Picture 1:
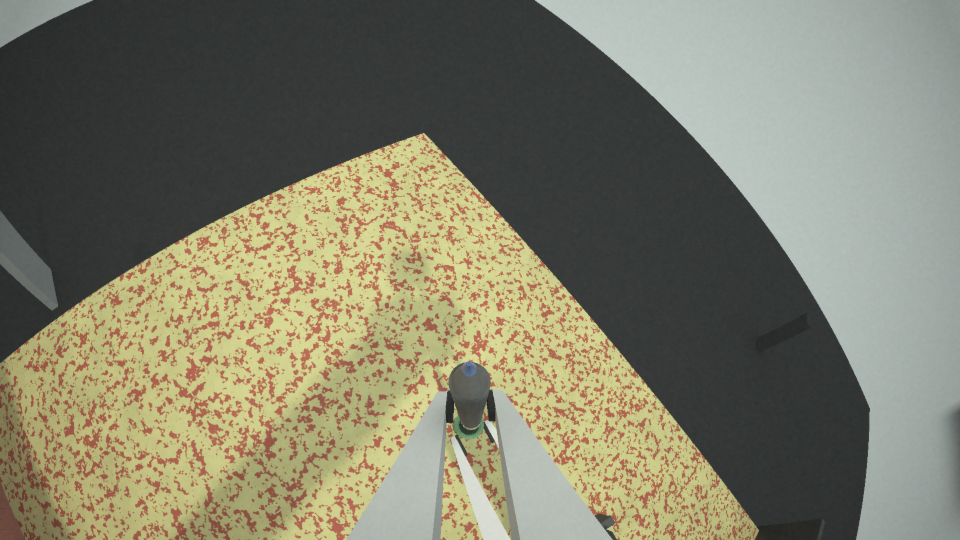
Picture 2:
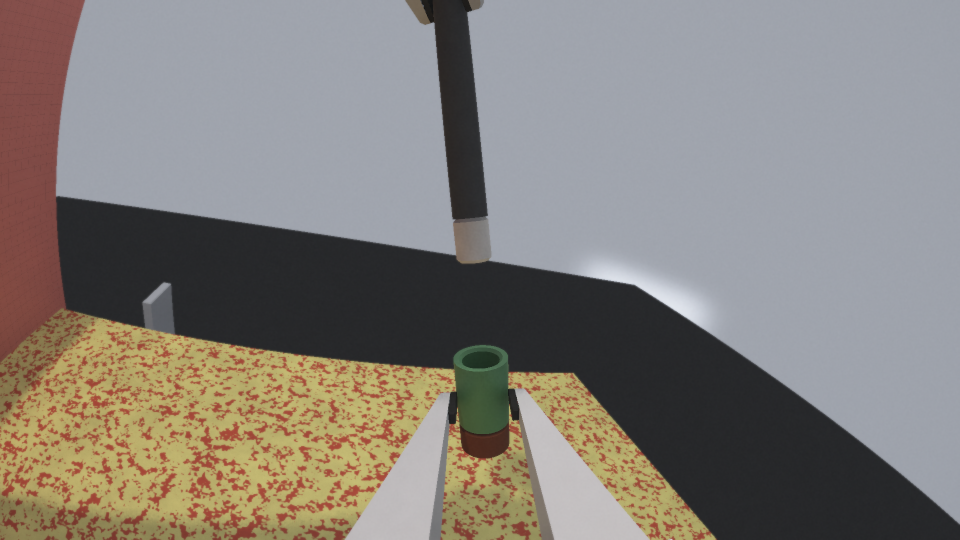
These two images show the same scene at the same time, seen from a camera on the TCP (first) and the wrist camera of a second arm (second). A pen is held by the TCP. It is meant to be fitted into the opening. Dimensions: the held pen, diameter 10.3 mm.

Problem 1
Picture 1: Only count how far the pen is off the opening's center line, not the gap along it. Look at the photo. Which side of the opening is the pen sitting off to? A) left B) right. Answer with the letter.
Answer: A
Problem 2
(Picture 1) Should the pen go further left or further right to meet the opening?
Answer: right
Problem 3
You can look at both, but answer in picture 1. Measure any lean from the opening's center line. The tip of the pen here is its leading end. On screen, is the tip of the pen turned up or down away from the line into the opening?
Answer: down
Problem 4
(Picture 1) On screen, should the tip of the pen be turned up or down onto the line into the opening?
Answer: up
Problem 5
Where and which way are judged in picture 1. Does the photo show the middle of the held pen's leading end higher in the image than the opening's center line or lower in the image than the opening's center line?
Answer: higher
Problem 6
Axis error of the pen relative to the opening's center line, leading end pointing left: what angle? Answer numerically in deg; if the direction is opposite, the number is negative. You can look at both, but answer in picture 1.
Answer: -5
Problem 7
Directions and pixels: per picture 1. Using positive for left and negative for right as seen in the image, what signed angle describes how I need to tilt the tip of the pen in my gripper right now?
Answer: 5°
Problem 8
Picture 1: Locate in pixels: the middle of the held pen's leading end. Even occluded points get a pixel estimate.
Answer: (470, 420)
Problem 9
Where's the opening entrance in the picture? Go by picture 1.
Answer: (469, 425)
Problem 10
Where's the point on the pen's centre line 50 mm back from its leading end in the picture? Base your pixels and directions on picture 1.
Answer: (470, 409)
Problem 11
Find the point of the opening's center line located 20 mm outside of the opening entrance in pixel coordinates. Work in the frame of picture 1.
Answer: (472, 425)
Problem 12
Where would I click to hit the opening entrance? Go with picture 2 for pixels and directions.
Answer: (480, 357)
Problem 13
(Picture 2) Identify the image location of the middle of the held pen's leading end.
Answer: (474, 261)
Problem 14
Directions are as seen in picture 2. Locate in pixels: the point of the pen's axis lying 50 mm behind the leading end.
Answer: (457, 92)
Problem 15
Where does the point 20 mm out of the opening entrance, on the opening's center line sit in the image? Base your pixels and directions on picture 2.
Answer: (477, 297)
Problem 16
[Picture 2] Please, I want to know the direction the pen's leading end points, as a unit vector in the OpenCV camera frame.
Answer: [0.10, 0.98, 0.18]
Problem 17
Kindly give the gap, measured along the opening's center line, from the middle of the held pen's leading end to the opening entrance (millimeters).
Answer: 30 mm
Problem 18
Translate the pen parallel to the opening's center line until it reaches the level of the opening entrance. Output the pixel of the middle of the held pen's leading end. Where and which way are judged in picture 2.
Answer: (479, 353)
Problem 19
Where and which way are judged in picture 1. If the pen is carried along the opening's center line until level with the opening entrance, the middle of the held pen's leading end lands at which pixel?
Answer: (466, 421)
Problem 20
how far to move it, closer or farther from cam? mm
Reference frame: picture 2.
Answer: closer, 3 mm
